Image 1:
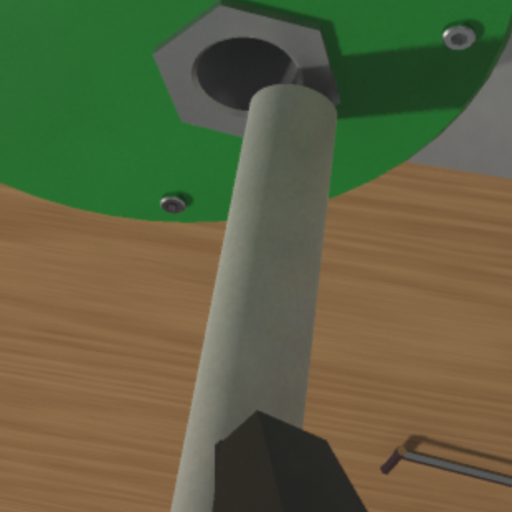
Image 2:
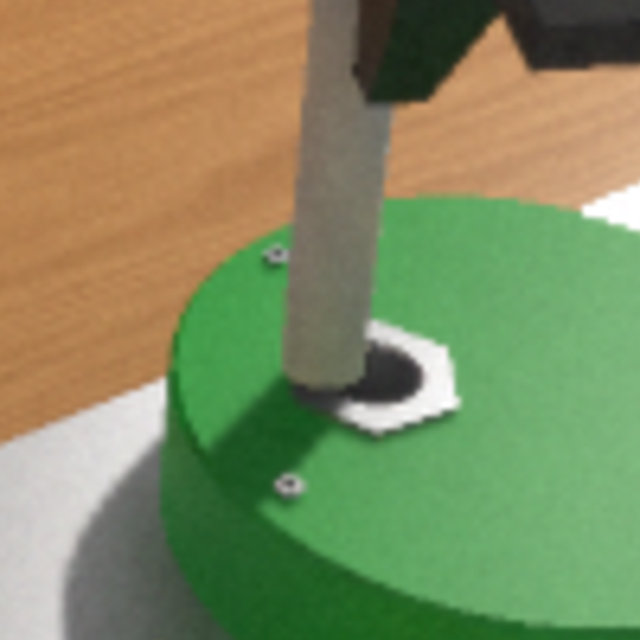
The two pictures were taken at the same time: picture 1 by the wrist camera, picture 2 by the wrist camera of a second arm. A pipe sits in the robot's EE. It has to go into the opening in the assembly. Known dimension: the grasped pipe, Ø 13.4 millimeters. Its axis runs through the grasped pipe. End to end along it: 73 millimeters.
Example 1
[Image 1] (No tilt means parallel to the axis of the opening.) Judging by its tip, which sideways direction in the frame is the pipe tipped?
Right
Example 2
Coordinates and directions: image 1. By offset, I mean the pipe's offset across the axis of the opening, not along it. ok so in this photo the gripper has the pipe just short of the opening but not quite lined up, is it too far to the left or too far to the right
too far to the right
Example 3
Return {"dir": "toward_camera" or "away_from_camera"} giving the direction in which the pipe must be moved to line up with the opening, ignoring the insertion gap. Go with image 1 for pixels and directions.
{"dir": "toward_camera"}
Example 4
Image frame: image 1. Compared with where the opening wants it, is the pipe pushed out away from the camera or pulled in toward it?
Pushed out
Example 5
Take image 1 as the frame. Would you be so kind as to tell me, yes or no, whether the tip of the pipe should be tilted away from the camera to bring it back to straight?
Yes
